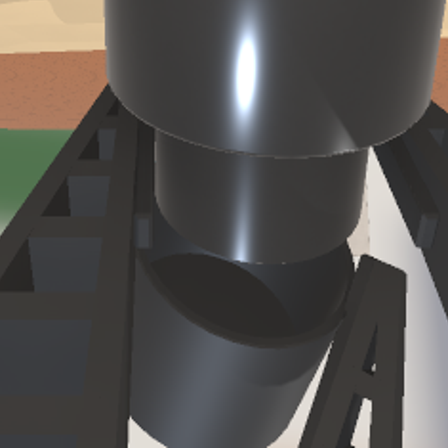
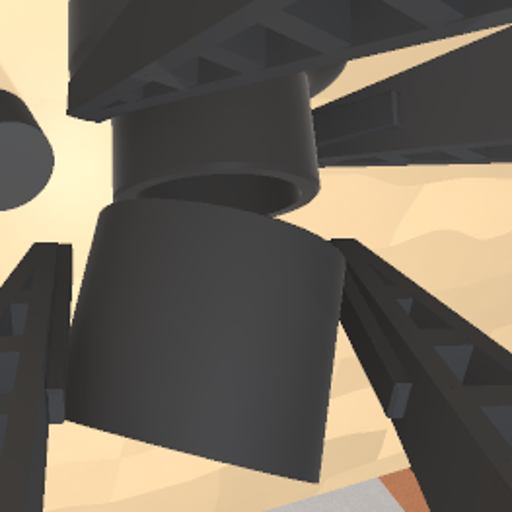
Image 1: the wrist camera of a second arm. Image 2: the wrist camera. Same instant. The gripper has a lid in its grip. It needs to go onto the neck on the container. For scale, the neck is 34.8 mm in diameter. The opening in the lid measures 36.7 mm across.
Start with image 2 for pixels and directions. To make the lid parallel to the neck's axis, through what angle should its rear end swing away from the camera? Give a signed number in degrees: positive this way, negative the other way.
3
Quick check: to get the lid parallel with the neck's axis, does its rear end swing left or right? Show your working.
Leading end at (217, 242)
30 mm back along its center line: (181, 436)
If it were straight, that would be at (231, 441)
The difference has a component of 49.4 px left
At about 6.82 px/mm, that's 49.4 / 6.82 = 7.2 mm
Its rear end leans asin(7.2 / 30) = 14° that way, so its leading end points right
So: right
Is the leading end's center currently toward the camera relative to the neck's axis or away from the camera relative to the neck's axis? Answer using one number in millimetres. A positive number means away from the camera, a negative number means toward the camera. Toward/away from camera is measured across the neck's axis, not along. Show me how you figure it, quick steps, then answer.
Image 2: leading end at (217, 242), neck at (214, 201)
Image 1: leading end at (244, 237), neck at (256, 192)
Let g be the gap along the axis, d the offset away from image 2's camera, and s the offset to the right in image 2
s ≈ 0.0 mm
In image 2 it looks 6.7 mm out along the axis: 0.96 g + 0.28 d = 6.7
In image 1 it looks 7.5 mm out along the axis: 0.8 g - 0.48 d + 0.36 s = 7.5
Solving: g = 7.8 mm, d = -2.7 mm
So: -2.7
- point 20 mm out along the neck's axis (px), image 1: (250, 284)
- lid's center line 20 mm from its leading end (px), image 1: (216, 310)
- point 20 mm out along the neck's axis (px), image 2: (223, 321)
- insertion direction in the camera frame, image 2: [-0.02, -0.95, 0.33]
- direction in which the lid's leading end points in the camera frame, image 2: [0.23, -0.92, 0.32]
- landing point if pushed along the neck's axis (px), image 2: (214, 196)
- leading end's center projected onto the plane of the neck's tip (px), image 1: (246, 199)
